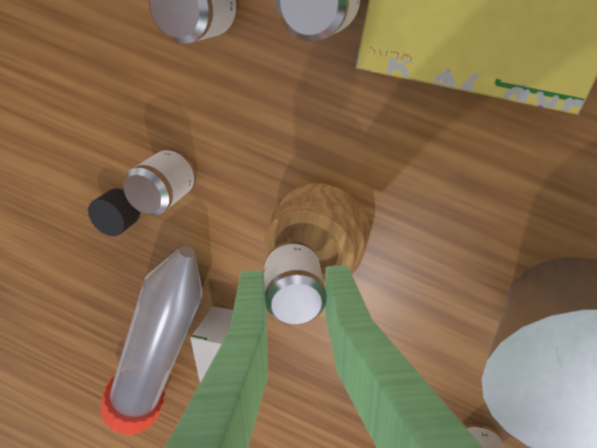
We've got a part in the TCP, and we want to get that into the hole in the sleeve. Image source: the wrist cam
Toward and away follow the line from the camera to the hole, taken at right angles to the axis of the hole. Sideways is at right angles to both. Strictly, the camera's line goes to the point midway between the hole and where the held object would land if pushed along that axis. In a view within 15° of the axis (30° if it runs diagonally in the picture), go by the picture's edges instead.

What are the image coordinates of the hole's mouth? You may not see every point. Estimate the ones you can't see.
[308, 253]
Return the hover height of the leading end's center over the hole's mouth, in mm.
3.2 mm
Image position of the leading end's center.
[291, 262]
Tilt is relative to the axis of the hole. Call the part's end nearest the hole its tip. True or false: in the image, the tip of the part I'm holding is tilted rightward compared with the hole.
False
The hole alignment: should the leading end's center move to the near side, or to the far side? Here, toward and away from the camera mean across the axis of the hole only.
near side
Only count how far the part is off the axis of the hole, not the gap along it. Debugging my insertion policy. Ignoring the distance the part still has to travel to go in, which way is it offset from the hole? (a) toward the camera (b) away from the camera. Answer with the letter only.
b
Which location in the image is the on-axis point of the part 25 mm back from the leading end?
[296, 303]
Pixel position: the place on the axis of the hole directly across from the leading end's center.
[305, 257]
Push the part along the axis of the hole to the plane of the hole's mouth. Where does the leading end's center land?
[294, 257]
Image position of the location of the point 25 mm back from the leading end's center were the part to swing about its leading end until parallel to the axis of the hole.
[268, 302]
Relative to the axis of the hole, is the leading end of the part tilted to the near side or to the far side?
far side
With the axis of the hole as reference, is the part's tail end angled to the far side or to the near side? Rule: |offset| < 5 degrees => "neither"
near side
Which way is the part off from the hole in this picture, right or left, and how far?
Left, 3.9 mm
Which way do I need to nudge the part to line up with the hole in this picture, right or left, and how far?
Right, 3.9 mm
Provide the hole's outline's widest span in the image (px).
59 px
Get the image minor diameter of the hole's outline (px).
47 px
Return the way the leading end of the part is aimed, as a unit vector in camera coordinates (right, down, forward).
[-0.08, -0.47, 0.88]
